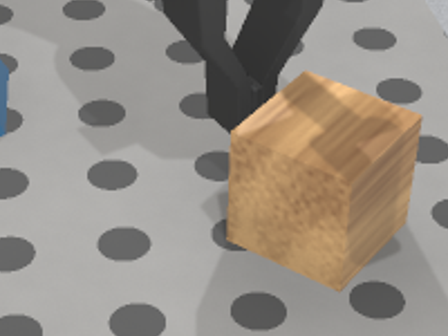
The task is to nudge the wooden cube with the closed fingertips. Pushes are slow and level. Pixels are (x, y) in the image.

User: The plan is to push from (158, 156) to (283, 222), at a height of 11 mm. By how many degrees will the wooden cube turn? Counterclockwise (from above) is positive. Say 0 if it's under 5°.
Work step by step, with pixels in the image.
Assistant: In the image, it goes mostly right.
The center of mass is at (322, 179). Projected to the push's height, it's at (319, 205).
The push's line passes below the center of mass.
Pushing right, below the center of mass, turns it counterclockwise.
Answer: 17
